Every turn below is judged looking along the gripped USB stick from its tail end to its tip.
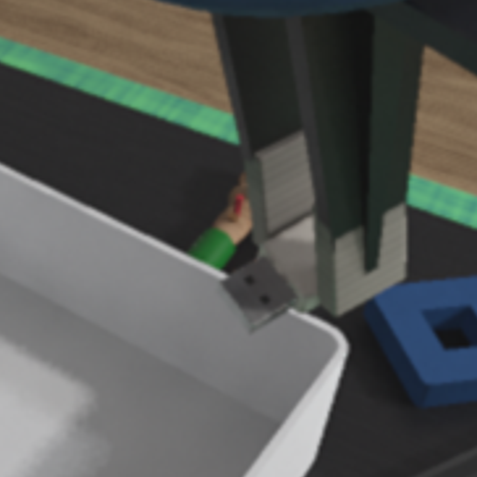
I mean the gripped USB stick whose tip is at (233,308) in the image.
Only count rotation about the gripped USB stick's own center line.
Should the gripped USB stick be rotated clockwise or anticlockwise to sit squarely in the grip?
Clockwise
